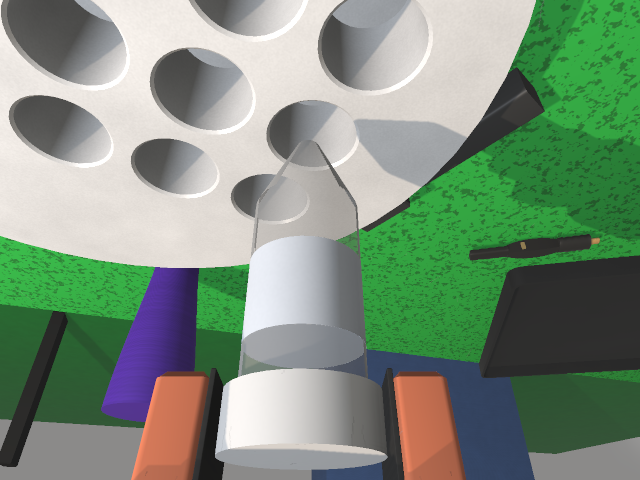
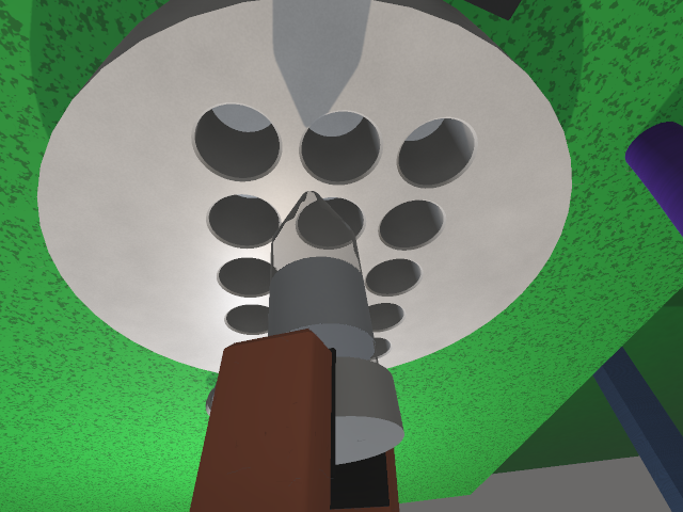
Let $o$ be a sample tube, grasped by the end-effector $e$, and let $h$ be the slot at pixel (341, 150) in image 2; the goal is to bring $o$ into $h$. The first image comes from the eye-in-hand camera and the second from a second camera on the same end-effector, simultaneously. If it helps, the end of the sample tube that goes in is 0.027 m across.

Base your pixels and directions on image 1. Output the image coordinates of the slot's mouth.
(313, 138)
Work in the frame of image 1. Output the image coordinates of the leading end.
(308, 148)
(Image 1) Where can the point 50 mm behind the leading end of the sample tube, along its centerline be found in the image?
(305, 299)
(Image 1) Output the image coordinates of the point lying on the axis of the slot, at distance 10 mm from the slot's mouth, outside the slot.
(312, 159)
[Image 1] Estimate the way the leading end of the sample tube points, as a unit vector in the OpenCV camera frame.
[0.00, -0.83, 0.57]
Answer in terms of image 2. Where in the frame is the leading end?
(310, 198)
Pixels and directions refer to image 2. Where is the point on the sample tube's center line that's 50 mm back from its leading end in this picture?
(319, 314)
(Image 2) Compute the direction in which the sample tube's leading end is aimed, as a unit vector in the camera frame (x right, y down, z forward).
[-0.10, -0.73, 0.67]
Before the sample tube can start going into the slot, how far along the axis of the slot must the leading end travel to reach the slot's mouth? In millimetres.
20.1 mm
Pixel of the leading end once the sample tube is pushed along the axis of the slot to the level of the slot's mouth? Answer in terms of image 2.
(308, 166)
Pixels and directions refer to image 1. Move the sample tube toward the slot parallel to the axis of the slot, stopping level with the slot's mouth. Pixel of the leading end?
(309, 104)
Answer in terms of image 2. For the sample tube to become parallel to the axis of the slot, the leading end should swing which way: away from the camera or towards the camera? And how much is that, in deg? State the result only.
0 degrees
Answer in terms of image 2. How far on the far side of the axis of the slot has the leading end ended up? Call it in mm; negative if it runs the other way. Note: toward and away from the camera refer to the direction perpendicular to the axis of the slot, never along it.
5.1
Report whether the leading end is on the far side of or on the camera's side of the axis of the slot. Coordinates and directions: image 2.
Far side
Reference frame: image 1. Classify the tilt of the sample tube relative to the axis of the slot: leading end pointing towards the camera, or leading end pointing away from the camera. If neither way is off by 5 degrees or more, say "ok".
ok
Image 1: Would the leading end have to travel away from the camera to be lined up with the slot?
Yes
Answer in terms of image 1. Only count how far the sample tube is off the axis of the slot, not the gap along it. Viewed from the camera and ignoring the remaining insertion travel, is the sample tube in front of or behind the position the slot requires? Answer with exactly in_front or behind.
in_front
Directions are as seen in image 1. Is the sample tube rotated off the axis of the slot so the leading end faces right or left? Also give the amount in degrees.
0 degrees
